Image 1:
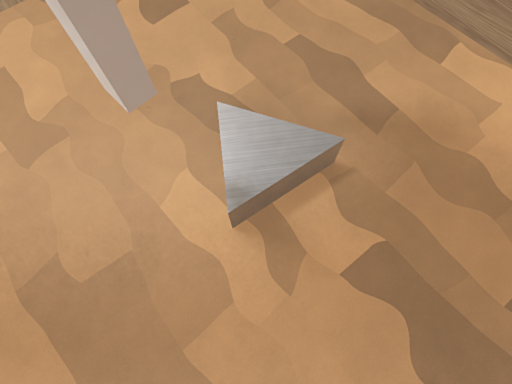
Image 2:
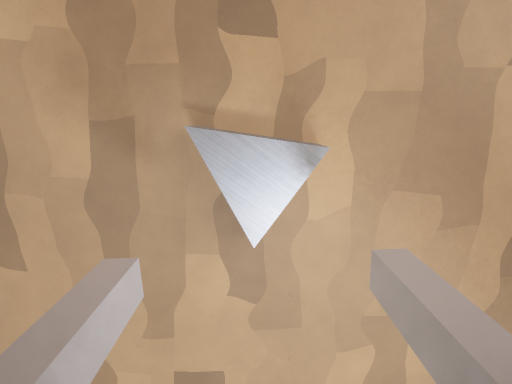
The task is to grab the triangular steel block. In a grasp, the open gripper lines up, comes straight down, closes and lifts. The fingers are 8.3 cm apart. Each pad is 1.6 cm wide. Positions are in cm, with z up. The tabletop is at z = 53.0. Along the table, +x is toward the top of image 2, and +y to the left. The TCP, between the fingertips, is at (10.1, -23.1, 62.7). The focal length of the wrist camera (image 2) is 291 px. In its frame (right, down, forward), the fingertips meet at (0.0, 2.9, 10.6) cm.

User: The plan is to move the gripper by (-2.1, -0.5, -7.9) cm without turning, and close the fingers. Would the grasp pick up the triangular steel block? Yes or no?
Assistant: No

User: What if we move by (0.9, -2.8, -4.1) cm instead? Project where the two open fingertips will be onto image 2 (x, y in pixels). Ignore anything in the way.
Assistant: (228, 216) and (395, 210)

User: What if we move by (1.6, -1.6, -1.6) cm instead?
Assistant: (191, 219) and (395, 212)

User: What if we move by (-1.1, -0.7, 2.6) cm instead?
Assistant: (135, 358) and (426, 347)

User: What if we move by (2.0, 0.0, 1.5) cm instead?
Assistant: (116, 242) and (396, 233)
